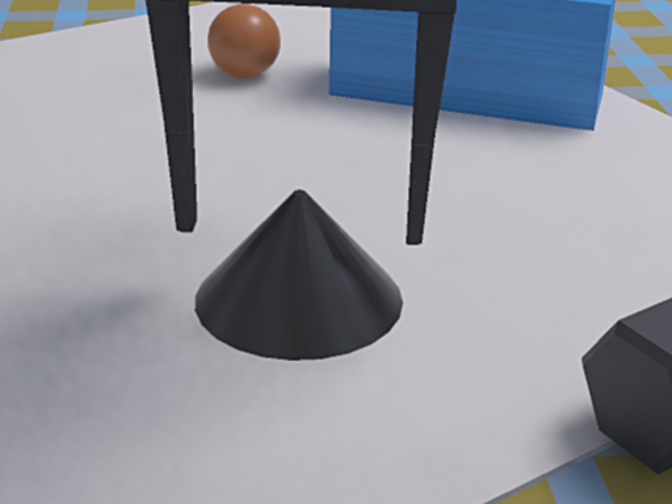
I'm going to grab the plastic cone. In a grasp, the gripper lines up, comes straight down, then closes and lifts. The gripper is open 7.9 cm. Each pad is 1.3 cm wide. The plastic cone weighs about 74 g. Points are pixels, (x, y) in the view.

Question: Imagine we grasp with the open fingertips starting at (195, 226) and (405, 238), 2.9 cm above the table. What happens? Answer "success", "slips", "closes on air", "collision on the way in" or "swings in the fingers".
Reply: slips
